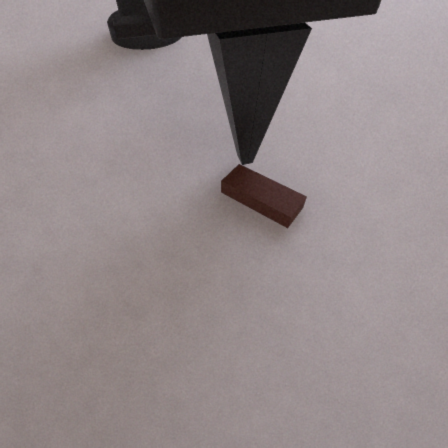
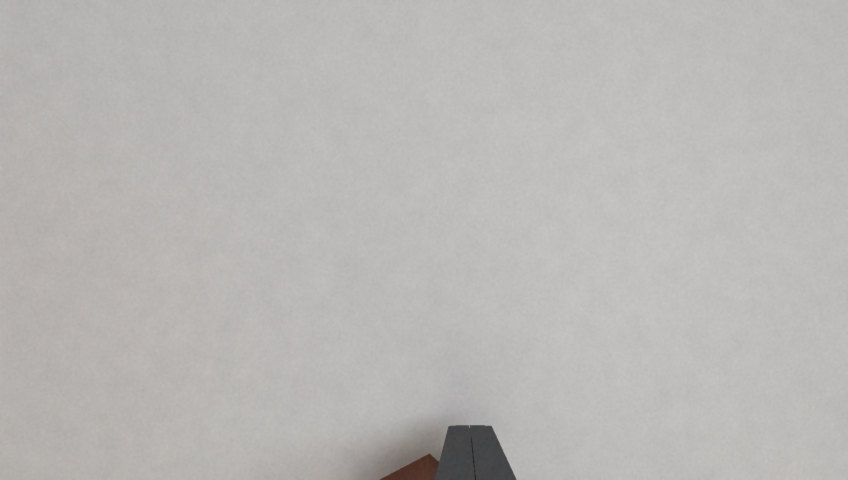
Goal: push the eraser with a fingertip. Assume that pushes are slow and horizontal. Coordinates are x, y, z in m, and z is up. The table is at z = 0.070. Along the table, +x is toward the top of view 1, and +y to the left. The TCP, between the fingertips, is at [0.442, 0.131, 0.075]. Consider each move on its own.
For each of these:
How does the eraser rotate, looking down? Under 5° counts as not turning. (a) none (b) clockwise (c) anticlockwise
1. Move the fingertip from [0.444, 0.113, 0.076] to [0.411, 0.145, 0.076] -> c
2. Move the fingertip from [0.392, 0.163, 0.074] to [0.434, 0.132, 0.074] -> b
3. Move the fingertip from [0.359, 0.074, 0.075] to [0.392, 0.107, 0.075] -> a
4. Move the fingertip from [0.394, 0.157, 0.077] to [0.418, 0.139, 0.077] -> b
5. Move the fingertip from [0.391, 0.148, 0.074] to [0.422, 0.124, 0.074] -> b
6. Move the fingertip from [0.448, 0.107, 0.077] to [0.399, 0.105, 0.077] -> b
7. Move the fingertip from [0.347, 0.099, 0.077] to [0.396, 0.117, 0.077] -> c
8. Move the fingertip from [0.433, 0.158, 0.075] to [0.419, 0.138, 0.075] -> a
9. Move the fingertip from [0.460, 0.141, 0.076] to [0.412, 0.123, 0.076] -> c
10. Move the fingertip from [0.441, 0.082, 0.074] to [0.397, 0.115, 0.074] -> b
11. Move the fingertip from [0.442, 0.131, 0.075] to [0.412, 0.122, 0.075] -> c
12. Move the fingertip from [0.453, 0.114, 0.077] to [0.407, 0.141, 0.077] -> c
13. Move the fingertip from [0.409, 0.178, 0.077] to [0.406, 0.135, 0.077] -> b
